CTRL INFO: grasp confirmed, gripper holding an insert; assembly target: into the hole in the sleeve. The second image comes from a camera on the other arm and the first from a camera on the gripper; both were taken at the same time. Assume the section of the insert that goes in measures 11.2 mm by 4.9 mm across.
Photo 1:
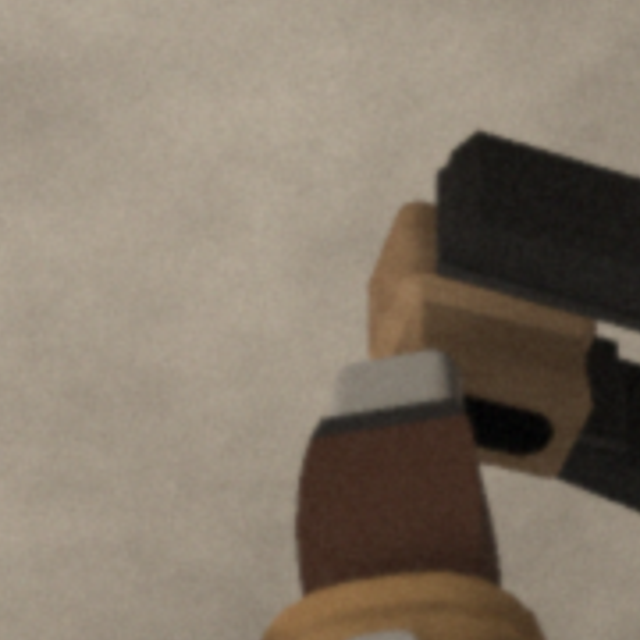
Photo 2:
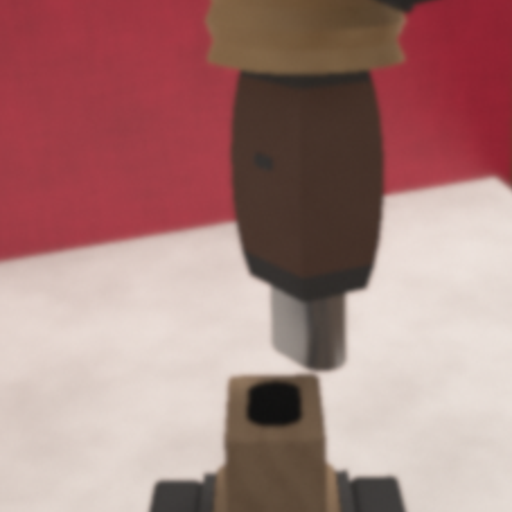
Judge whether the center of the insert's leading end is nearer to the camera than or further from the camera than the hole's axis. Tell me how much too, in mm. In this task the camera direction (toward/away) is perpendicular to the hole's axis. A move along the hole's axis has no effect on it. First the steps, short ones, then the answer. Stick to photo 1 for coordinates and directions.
Photo 1: tip at (396, 377), hole at (489, 425)
Photo 2: tip at (308, 355), hole at (274, 403)
Let g be the gap along the axis, d the offset away from photo 1's camera, and s the offset to the right in photo 1
s ≈ -7.8 mm
In photo 1 it looks -4.7 mm out along the axis: 0.67 g + 0.74 d + 0.02 s = -4.7
In photo 2 it looks 5.0 mm out along the axis: 0.92 g - 0.15 d - 0.37 s = 5.0
Solving: g = 1.1 mm, d = -7.2 mm
=> Nearer, 7.2 mm
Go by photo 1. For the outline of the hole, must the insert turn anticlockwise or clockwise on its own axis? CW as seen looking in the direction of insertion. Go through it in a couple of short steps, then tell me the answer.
Across its tip, its midline runs from (336, 386) to (456, 367)
Matched to the hole, that would run from (337, 362) to (454, 391)
So it's rolled about 30° anticlockwise
=> Clockwise
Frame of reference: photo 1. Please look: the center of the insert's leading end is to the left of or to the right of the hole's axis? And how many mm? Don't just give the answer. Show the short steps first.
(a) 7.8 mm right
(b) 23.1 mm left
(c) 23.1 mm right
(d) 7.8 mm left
Tip at (396, 377), hole at (489, 425)
Gap along the axis ≈ 1.2 mm
Pushed straight in, it lands at (396, 368)
Its miss has a component of 89.7 px to the left
Scale that way ≈ 11.49 px/mm
Offset = 89.7 / 11.49 = 7.8 mm
=> d
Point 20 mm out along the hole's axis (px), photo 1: (503, 592)
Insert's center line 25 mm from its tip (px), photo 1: (400, 592)
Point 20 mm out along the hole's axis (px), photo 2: (269, 210)
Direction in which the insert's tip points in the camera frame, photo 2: [0.03, 0.96, 0.28]
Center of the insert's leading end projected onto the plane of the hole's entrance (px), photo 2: (308, 365)
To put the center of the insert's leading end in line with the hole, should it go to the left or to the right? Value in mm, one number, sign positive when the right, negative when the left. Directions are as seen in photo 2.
-3.6
